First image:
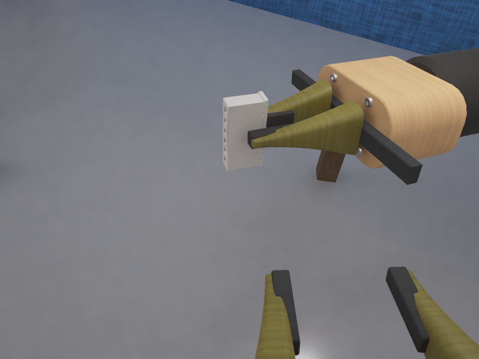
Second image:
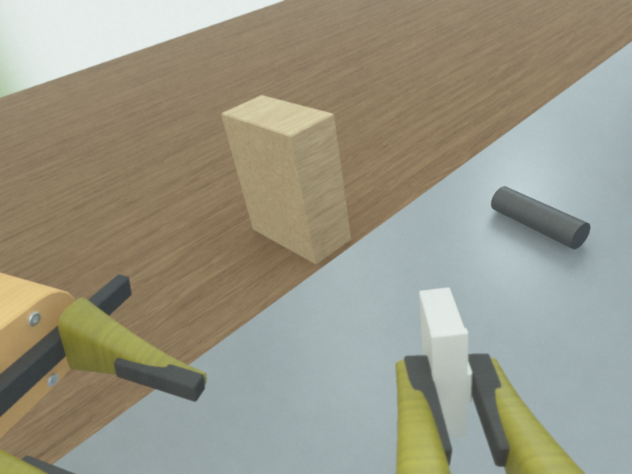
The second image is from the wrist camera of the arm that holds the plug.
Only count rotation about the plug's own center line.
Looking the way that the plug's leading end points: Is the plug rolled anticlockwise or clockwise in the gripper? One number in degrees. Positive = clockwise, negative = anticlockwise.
-6

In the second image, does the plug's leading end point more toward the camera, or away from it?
Away

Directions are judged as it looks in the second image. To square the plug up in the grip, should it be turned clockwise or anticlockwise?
Clockwise

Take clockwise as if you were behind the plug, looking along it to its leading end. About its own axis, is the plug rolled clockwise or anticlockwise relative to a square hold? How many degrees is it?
Anticlockwise, 6°
